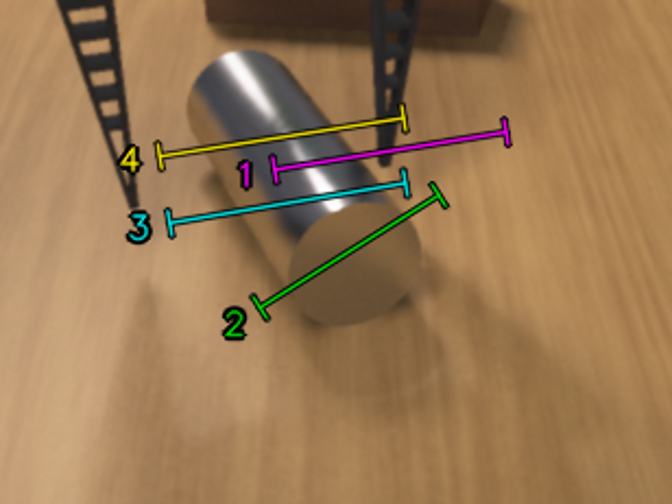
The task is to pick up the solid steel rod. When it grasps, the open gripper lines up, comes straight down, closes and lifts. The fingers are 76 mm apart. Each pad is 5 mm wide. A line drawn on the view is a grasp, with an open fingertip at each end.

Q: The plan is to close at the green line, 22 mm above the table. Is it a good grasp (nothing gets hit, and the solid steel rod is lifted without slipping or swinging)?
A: No
